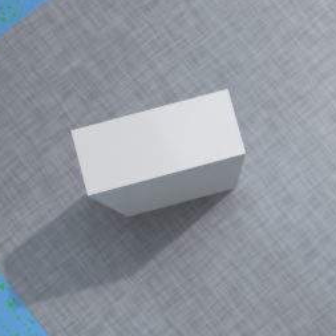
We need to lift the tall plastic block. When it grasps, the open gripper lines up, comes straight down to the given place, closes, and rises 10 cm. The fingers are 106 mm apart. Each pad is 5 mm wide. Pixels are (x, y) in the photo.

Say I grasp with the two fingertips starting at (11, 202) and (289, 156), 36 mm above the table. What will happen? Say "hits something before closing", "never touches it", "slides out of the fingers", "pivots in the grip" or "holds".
holds
